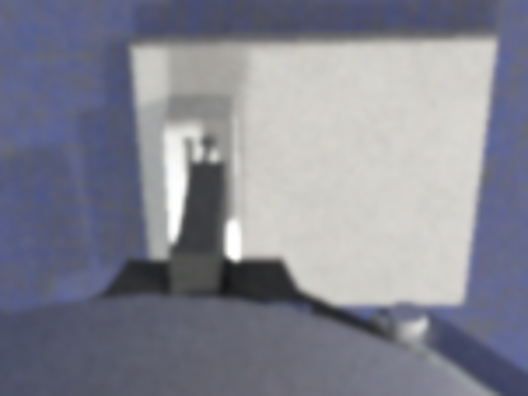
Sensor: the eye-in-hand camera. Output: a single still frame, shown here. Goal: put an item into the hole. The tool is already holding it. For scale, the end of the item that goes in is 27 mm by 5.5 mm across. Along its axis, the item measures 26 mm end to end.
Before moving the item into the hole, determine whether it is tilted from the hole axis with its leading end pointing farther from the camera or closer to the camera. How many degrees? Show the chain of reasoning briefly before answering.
Leading end at (211, 233)
10 mm back along its center line: (207, 270)
If it were straight, that would be at (209, 265)
The difference has a component of 5.0 px farther from the camera
At about 5.66 px/mm, that's 5.0 / 5.66 = 0.9 mm
Its tail end leans asin(0.9 / 10) = 5° that way, so its leading end points closer to the camera
Final answer: closer, 5°

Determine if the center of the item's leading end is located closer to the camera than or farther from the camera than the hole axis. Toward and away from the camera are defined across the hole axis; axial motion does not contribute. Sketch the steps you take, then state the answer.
Leading end at (211, 233), hole at (203, 208)
Gap along the axis ≈ 11.6 mm
Pushed straight in, it lands at (214, 201)
Its miss has a component of 8.2 px closer to the camera
Scale that way ≈ 5.11 px/mm
Offset = 8.2 / 5.11 = 1.6 mm
Final answer: closer

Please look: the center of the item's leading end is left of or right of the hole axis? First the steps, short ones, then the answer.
Leading end at (211, 233), hole at (203, 208)
Gap along the axis ≈ 11.6 mm
Pushed straight in, it lands at (214, 201)
Its miss has a component of 10.9 px right
Scale that way ≈ 5.72 px/mm
Offset = 10.9 / 5.72 = 1.9 mm
Final answer: right

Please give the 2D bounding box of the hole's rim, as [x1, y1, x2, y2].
[182, 135, 222, 275]

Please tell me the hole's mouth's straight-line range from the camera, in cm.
14.2 cm

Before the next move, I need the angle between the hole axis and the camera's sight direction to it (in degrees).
27°

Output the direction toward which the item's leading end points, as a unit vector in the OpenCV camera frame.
[0.04, -0.56, 0.83]

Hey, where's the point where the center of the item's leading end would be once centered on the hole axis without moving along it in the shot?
(199, 241)

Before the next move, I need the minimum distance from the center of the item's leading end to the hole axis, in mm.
2.5 mm
